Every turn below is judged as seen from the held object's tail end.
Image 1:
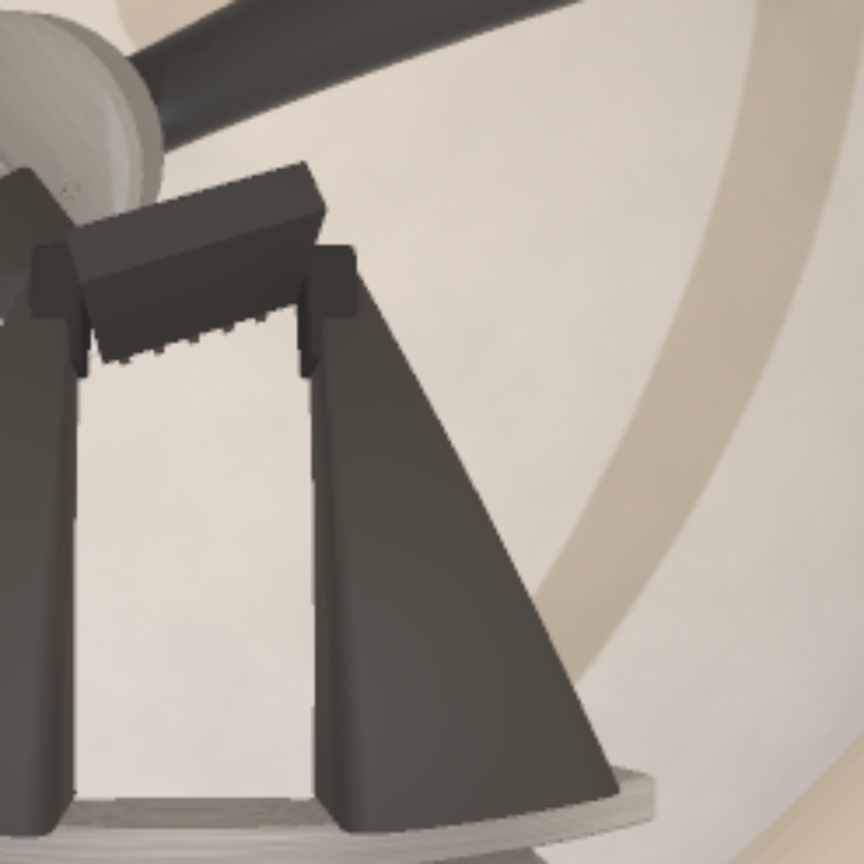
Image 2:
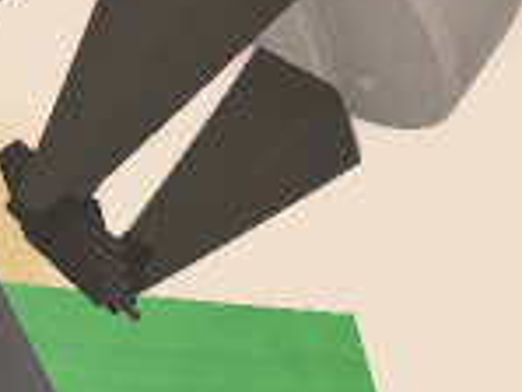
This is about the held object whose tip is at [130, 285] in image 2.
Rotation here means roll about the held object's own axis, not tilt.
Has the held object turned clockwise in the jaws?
No

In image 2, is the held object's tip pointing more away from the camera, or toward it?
Toward
